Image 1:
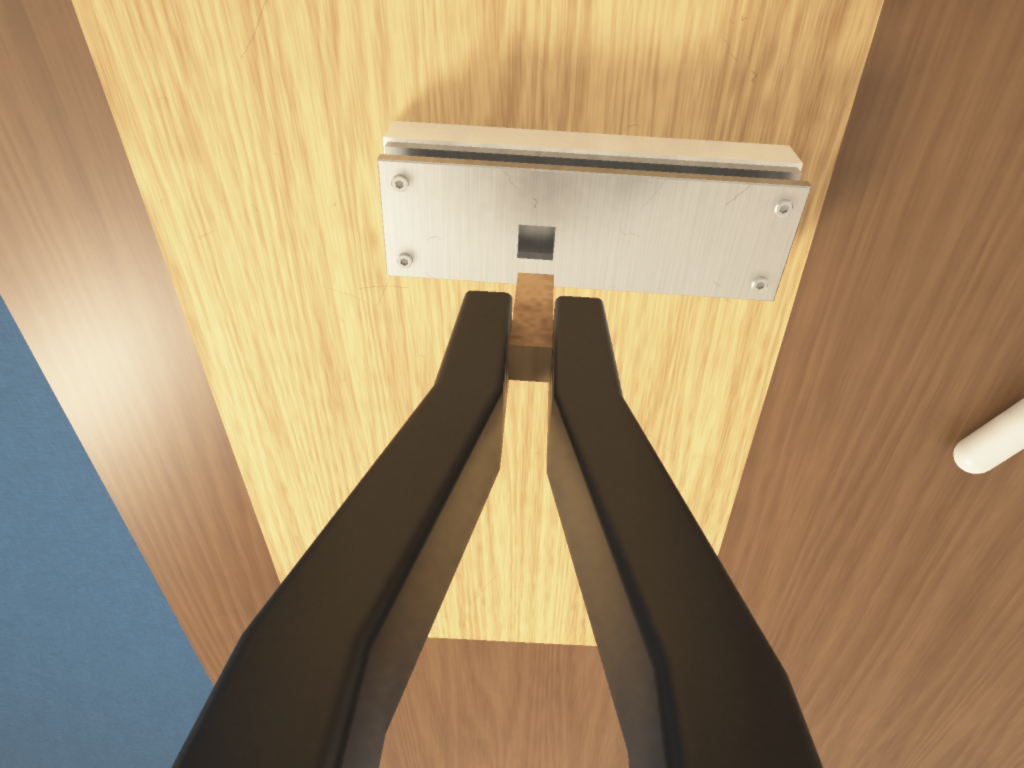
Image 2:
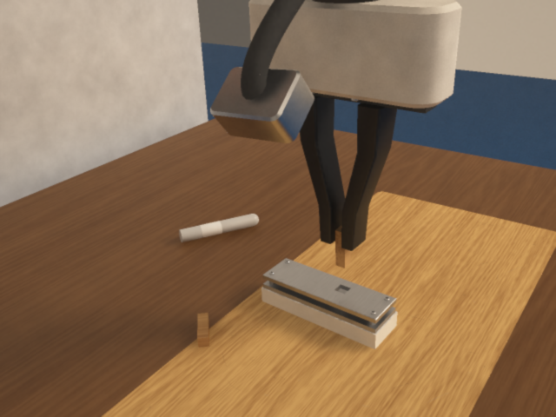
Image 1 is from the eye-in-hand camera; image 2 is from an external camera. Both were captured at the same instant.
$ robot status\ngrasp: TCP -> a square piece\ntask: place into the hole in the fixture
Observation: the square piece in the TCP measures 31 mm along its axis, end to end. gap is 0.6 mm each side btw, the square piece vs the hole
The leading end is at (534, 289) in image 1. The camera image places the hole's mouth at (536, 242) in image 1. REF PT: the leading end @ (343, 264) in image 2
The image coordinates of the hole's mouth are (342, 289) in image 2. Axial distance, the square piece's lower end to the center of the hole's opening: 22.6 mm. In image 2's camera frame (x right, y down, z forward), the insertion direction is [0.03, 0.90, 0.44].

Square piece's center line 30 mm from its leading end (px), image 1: (529, 359)
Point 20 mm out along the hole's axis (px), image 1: (533, 280)
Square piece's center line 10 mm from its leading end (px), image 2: (343, 253)
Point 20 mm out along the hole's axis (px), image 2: (343, 267)
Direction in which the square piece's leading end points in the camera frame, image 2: [0.06, 0.88, 0.48]
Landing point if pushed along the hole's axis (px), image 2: (342, 288)
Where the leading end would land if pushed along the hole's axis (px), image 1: (537, 245)

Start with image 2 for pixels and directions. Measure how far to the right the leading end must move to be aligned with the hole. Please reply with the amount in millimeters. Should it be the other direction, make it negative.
0

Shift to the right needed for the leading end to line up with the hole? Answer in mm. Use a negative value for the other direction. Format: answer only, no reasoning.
0

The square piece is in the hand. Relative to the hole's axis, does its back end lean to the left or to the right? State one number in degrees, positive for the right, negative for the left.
-1

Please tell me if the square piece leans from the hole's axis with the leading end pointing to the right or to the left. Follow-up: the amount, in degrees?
Right, 1 degree

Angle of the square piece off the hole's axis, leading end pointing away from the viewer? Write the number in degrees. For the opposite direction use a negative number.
+2

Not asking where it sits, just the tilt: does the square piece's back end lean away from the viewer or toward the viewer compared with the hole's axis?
Toward

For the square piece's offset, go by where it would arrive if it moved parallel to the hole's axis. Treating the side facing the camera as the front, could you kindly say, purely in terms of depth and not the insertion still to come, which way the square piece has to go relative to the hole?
Toward the front

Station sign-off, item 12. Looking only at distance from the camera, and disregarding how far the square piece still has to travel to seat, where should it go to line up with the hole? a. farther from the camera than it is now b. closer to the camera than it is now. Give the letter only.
b

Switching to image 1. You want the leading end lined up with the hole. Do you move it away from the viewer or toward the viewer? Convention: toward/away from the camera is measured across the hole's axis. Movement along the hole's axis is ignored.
Toward

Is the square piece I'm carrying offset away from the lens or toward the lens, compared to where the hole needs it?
It's offset away from the lens.

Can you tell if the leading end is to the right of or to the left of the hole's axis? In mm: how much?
0 mm

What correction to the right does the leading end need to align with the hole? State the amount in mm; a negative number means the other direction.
0

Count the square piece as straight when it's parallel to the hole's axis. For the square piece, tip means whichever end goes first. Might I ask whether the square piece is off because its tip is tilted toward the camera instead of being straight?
No
